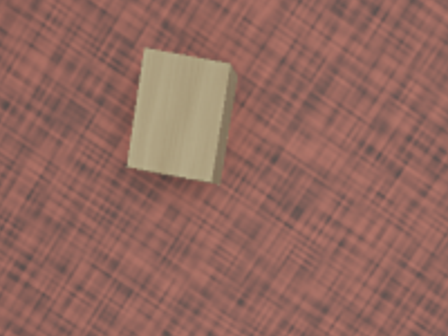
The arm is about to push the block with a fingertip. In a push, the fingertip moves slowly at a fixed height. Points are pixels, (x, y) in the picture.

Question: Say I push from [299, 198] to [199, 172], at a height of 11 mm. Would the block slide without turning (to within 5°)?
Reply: No
